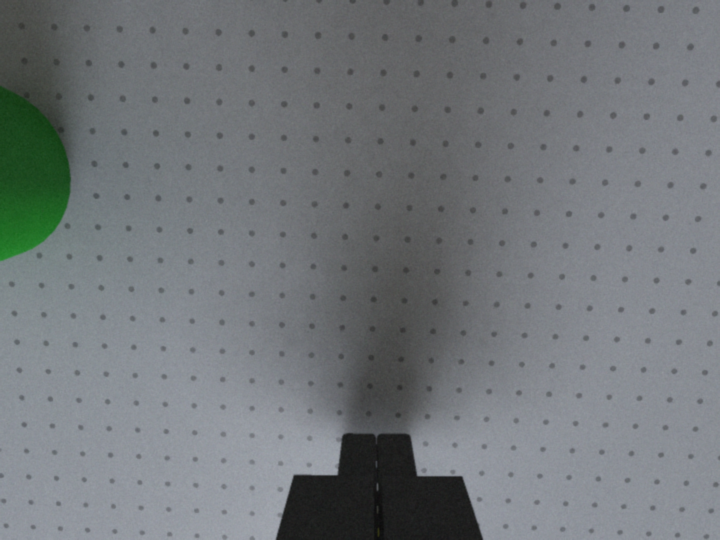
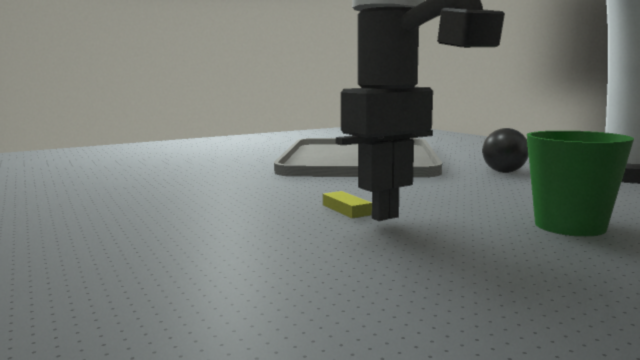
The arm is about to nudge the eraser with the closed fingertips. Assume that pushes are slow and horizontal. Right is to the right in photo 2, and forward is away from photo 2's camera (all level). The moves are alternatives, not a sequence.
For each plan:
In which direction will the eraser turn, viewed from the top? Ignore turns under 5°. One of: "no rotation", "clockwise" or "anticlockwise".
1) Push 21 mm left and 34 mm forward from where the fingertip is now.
no rotation
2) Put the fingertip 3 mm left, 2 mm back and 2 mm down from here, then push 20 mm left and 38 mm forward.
no rotation
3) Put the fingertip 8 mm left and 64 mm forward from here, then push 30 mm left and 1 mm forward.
anticlockwise
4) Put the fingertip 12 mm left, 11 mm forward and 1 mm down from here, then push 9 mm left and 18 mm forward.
no rotation
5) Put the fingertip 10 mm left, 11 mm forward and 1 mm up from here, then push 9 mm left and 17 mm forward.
no rotation
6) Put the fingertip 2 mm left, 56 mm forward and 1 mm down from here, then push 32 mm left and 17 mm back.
clockwise
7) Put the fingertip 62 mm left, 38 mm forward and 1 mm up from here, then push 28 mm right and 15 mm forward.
clockwise
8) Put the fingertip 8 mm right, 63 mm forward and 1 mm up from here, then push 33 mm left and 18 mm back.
clockwise
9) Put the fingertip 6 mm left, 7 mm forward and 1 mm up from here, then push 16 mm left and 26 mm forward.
no rotation
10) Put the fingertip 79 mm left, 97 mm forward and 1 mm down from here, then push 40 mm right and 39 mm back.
no rotation
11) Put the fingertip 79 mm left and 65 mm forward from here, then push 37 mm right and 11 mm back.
clockwise
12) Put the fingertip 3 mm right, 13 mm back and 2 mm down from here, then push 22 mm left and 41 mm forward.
no rotation
